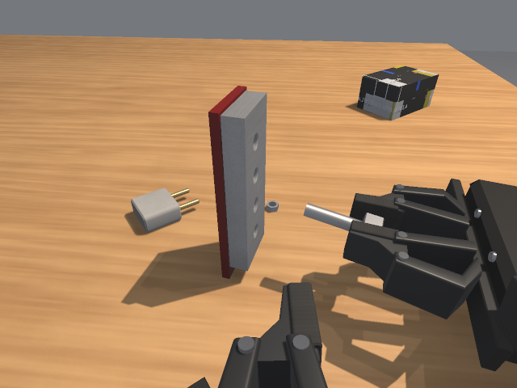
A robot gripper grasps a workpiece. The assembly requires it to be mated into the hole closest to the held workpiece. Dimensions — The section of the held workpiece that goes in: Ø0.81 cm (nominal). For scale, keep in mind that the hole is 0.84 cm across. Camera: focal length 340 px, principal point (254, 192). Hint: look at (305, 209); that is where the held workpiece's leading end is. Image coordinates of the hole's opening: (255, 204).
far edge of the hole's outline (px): (257, 205)
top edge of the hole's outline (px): (257, 198)
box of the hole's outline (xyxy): [253, 198, 257, 211]
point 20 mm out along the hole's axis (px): (287, 210)
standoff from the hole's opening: 30.9 mm
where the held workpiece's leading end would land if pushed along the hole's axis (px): (256, 199)
